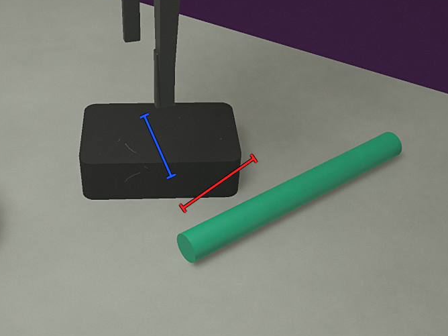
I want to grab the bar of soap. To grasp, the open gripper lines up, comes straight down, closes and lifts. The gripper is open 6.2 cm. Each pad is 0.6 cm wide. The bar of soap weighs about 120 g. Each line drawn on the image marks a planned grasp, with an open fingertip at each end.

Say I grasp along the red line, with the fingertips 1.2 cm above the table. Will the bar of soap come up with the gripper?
No.
